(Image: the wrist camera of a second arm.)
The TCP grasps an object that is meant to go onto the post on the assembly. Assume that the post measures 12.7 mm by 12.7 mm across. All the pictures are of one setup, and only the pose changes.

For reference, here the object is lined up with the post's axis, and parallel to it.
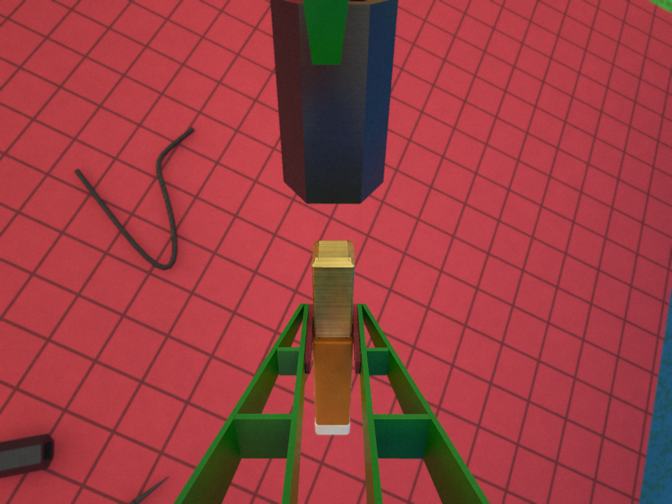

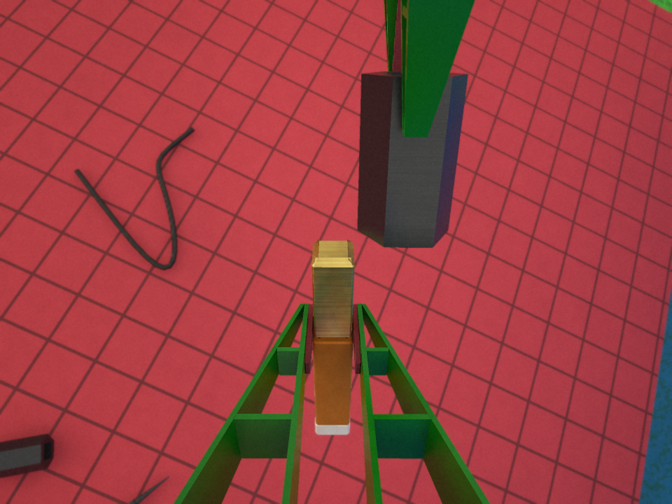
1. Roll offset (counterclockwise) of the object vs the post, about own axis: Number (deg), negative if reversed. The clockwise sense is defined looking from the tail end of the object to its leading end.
-1
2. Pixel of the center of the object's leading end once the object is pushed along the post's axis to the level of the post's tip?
[400, 246]

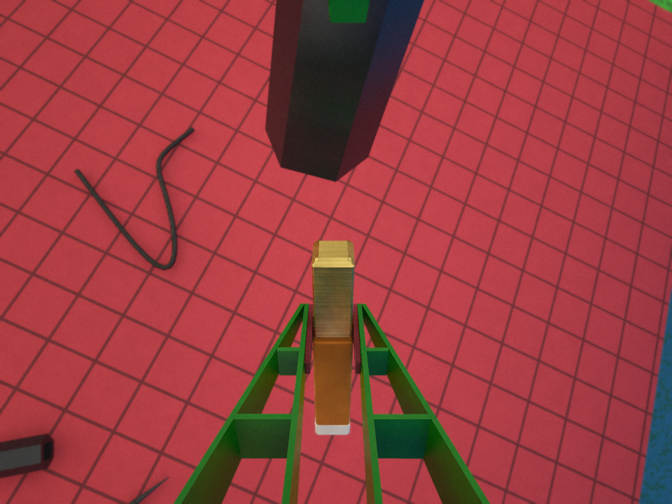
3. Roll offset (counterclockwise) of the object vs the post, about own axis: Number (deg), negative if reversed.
-7
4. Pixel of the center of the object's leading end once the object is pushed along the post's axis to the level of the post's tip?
[319, 249]

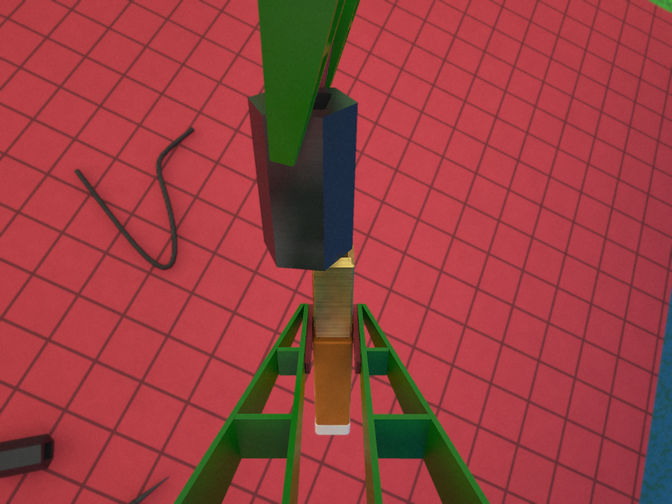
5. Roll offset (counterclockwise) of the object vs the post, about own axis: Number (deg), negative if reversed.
-7
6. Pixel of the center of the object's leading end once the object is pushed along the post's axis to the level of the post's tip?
[307, 248]

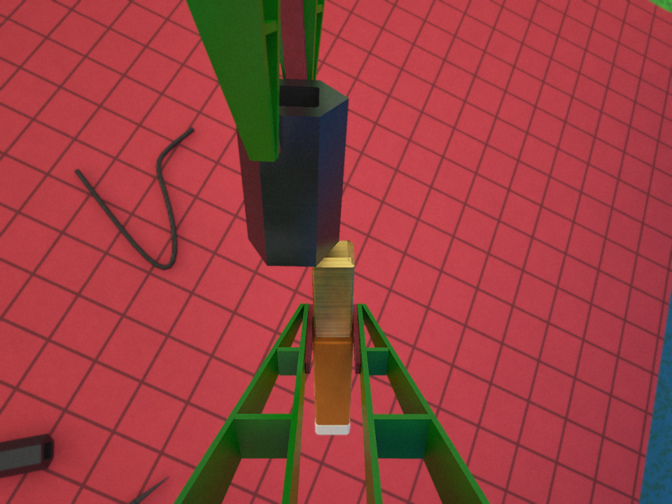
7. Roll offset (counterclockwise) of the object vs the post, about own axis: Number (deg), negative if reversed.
1
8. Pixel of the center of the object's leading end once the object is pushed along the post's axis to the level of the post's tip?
[294, 248]

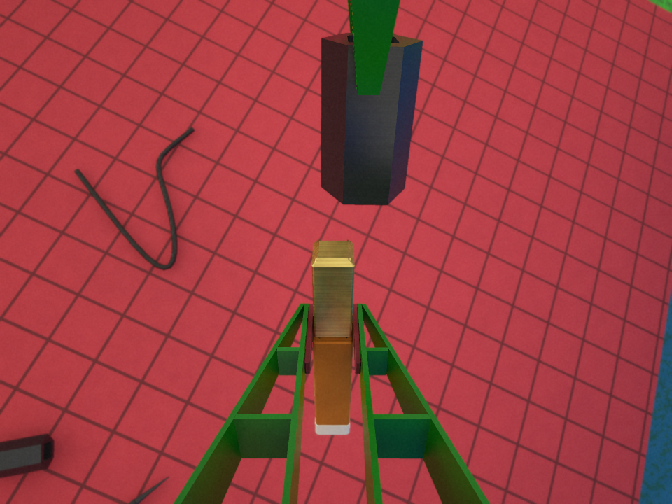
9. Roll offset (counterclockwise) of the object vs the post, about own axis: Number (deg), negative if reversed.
0
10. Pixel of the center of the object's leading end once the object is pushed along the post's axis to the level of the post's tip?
[361, 217]

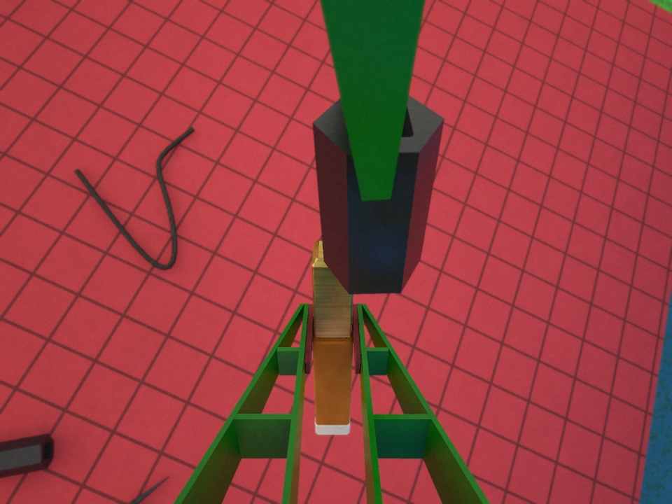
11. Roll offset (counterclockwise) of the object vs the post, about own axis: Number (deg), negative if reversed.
0
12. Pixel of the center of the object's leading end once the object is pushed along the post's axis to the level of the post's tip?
[371, 269]

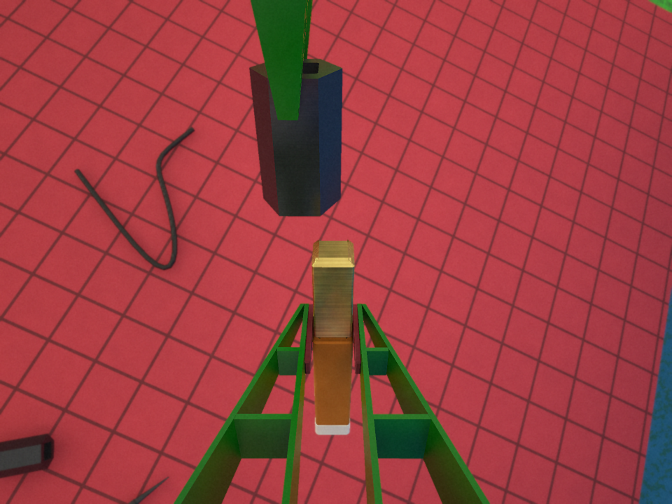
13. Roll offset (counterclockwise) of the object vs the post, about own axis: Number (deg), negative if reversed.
0
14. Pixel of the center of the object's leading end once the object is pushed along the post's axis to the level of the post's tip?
[302, 204]
